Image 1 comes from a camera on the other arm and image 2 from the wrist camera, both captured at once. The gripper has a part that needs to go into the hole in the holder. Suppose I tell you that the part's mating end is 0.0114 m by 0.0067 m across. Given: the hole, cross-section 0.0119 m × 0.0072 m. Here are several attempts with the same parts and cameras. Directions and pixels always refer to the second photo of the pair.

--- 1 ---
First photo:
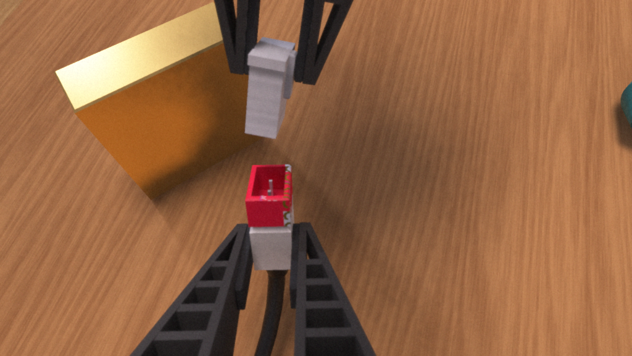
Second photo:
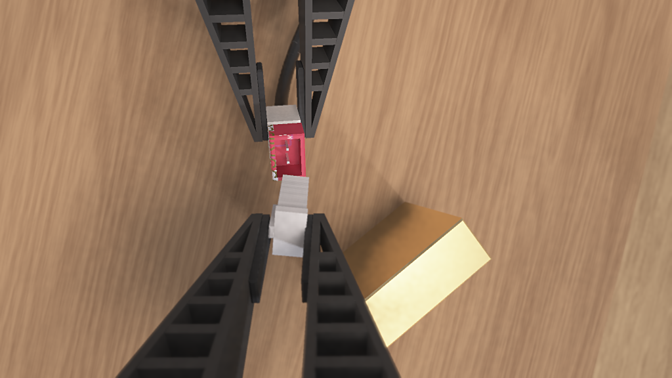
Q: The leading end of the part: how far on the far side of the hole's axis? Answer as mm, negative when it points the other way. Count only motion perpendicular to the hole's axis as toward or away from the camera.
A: +4.1

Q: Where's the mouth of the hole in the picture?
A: (288, 158)

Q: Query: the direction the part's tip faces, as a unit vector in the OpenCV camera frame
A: [-0.01, -0.54, 0.84]

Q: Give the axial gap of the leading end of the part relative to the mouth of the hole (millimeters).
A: 12.2

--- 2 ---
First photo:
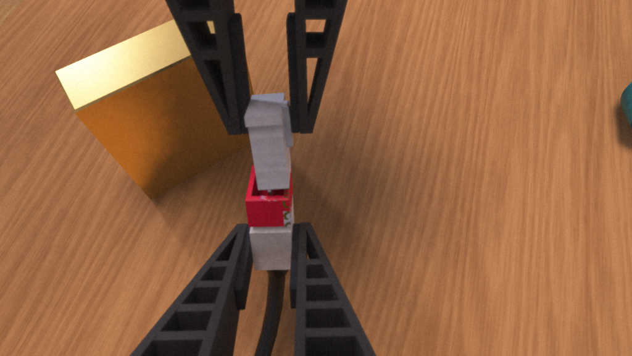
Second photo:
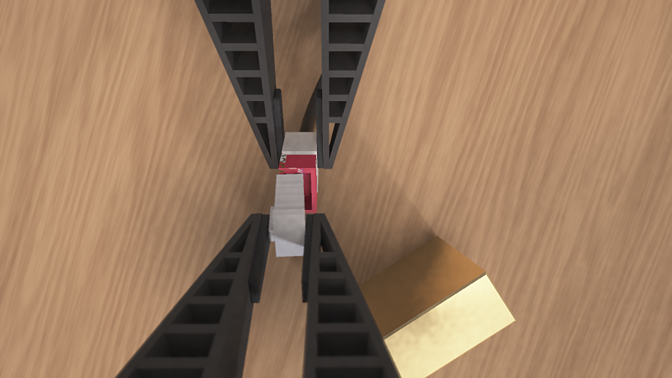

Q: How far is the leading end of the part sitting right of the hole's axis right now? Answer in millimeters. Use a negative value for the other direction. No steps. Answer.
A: -1.9

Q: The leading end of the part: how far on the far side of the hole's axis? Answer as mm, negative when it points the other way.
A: -1.2

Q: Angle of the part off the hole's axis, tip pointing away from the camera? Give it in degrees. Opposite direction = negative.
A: -3

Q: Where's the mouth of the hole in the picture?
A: (298, 191)

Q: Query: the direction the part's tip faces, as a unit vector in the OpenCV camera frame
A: [-0.07, -0.59, 0.80]

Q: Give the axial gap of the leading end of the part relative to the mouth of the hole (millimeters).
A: 2.0

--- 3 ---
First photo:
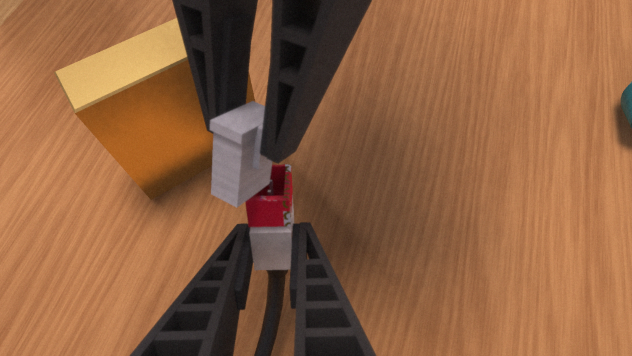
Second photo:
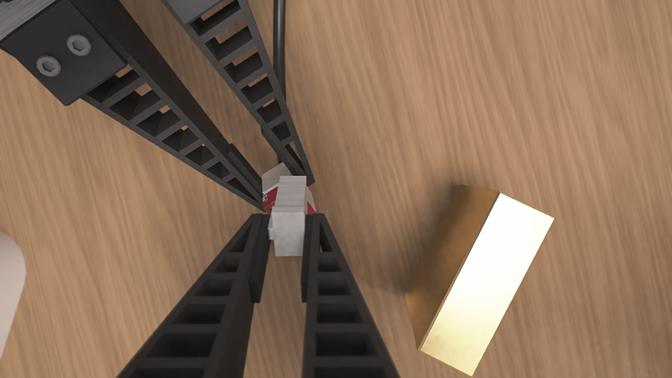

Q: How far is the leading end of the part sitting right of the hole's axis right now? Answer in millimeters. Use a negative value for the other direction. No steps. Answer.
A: +1.6

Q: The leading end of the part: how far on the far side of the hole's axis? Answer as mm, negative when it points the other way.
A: -9.1

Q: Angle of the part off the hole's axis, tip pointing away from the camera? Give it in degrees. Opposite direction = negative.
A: -5

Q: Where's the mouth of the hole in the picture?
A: (292, 218)

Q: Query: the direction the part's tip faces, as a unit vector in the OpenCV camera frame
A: [-0.01, -0.54, 0.84]

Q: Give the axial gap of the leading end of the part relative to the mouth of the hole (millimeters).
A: 3.0

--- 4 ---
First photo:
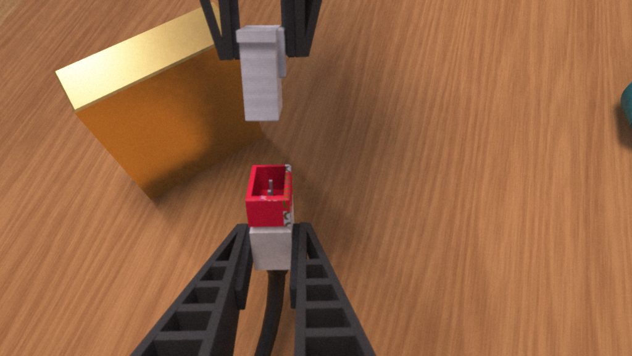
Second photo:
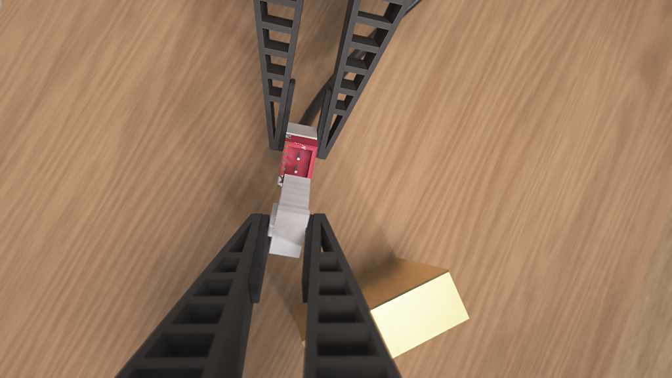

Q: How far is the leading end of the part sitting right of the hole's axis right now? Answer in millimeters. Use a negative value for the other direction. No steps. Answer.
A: -0.3

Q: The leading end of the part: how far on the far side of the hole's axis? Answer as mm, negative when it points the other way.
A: +1.6

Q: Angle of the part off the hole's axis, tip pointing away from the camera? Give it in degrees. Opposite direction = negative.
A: -10

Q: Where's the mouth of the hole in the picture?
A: (297, 167)

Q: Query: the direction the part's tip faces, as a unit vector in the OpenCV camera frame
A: [-0.01, -0.54, 0.84]

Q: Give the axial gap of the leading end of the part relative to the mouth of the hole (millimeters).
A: 16.2

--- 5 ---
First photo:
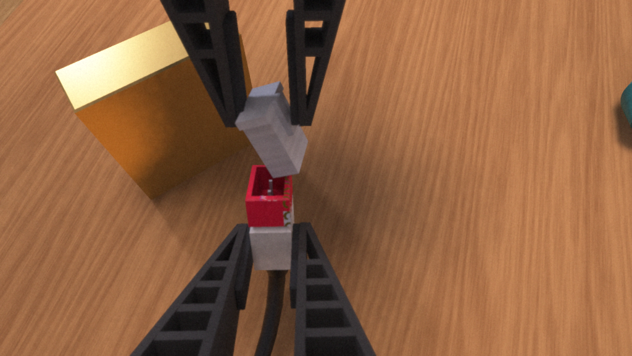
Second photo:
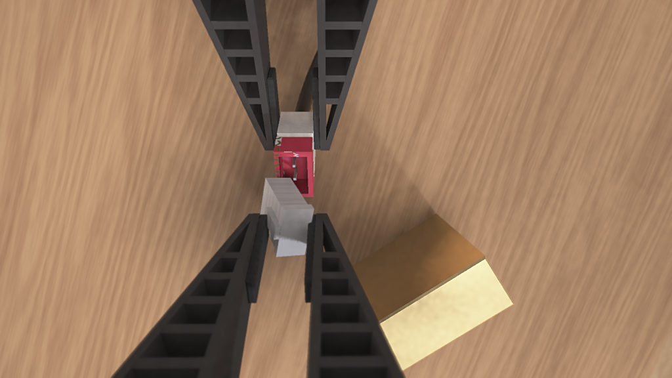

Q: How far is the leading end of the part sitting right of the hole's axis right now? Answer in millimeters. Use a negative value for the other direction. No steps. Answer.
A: -4.2

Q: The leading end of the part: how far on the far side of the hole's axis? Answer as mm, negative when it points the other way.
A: +5.7

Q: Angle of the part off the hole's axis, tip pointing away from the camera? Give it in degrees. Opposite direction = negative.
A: +10

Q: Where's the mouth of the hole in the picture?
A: (294, 176)

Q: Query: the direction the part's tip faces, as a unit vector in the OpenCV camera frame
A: [-0.38, -0.47, 0.80]

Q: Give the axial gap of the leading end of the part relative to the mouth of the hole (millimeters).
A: 2.5
